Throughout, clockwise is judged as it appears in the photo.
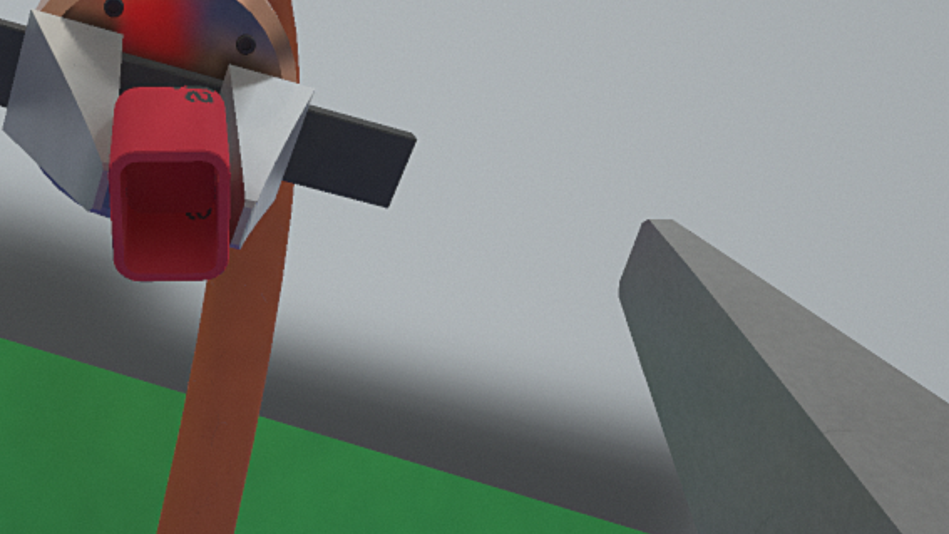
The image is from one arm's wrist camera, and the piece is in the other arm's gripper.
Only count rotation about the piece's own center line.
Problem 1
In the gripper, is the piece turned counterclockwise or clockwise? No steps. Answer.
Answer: Counterclockwise

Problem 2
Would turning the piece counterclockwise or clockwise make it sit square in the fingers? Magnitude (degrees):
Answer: Clockwise, 18°
